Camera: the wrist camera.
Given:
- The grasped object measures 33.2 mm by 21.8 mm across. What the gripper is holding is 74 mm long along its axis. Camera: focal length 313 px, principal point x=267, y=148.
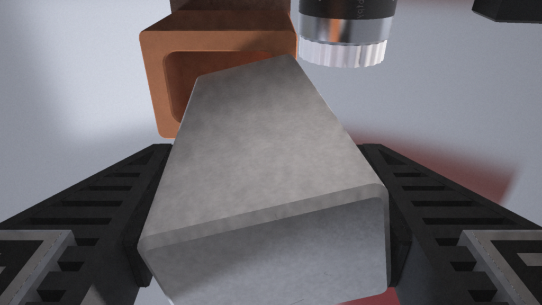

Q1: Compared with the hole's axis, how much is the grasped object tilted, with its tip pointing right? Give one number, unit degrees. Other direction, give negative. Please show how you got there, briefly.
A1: Tip at x=251, y=94
50 mm back along its center line: x=263, y=177
If it were straight, that would be at x=241, y=185
The difference has a component of 18.7 px right
At about 4.83 px/mm, that's 18.7 / 4.83 = 3.9 mm
Its back end leans asin(3.9 / 50) = 4° that way, so its tip points left
=> -4
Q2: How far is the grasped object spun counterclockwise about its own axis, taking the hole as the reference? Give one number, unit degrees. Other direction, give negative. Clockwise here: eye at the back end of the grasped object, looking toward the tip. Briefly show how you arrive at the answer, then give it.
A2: Across its tip, its midline runs from x=208, y=105 to x=295, y=83
Matched to the hole, that would run from x=206, y=96 to x=296, y=93
So it's rolled about 13° counterclockwise
=> +13
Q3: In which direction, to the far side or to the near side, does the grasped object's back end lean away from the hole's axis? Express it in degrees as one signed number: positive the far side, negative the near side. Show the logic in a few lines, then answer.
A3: Tip at x=251, y=94
50 mm back along its center line: x=263, y=177
If it were straight, that would be at x=241, y=185
The difference has a component of 11.1 px to the near side
At about 3.92 px/mm, that's 11.1 / 3.92 = 2.8 mm
Its back end leans asin(2.8 / 50) = 3° that way, so its tip points to the far side
=> -3
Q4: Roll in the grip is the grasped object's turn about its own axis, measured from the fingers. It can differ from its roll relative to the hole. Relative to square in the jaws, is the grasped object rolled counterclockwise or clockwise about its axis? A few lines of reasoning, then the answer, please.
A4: Across its tip, its midline runs from x=208, y=105 to x=295, y=83
Square in the fingers, that would run from x=206, y=96 to x=296, y=93
So it's rolled about 13° counterclockwise
=> counterclockwise
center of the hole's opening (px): x=222, y=89
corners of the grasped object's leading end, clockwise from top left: x=199, y=78, x=290, y=55, x=300, y=109, x=216, y=129
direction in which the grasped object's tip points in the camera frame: [-0.09, -0.49, 0.87]
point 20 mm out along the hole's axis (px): x=213, y=113
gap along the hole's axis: 3.3 mm
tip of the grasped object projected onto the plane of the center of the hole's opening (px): x=252, y=91
